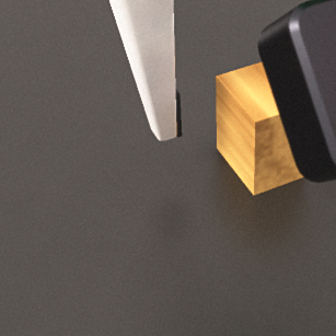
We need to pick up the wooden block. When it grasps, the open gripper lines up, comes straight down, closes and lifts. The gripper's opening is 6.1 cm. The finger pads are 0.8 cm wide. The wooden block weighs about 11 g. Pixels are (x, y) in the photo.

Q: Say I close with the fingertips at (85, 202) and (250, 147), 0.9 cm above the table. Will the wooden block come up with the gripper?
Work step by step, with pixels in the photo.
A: Way in: a finger hits the wooden block at (247, 87).
Answer: No.
